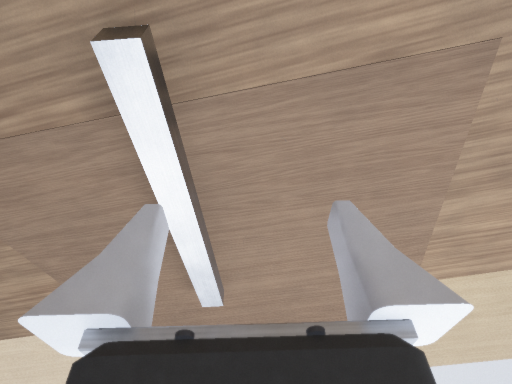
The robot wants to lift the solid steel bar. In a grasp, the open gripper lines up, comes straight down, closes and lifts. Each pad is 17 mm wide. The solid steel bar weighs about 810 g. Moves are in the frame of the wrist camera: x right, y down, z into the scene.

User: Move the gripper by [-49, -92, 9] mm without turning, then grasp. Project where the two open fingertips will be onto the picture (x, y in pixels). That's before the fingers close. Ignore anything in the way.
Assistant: [59, 6] and [215, 6]

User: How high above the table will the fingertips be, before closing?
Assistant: 5 mm

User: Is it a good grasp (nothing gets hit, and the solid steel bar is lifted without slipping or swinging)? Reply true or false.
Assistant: false
